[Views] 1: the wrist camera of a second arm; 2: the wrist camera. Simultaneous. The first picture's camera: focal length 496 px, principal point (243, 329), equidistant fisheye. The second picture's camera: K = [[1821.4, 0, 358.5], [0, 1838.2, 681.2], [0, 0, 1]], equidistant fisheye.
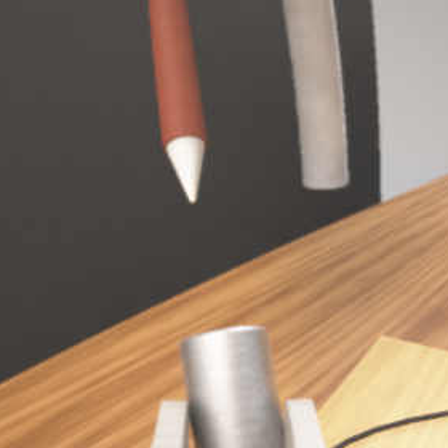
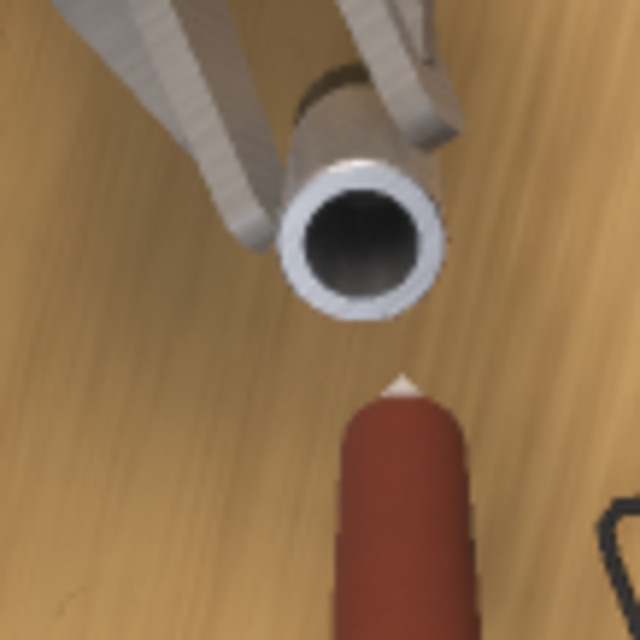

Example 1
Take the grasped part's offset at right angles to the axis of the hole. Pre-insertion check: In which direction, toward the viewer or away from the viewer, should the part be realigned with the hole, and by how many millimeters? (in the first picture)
Toward the viewer, 3.5 mm

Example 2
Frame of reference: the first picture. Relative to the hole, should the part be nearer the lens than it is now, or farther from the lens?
Nearer
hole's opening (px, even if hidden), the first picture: (223, 335)
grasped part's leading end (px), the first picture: (192, 201)
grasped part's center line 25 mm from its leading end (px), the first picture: (179, 100)
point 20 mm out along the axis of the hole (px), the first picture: (207, 231)
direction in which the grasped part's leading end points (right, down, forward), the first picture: [0.16, 0.98, -0.14]
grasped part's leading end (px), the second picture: (402, 382)
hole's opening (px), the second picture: (361, 244)
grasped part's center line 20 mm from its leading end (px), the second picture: (404, 495)
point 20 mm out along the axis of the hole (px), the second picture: (359, 323)
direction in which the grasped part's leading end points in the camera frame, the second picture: [0.02, -0.54, 0.84]
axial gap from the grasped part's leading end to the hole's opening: 28.2 mm
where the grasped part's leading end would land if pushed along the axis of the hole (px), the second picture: (399, 262)
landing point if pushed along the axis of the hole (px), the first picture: (213, 339)

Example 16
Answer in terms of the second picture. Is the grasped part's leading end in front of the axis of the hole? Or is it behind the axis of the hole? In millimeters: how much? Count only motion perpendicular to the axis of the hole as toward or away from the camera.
1.8 mm behind

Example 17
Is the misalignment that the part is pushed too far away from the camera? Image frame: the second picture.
Yes
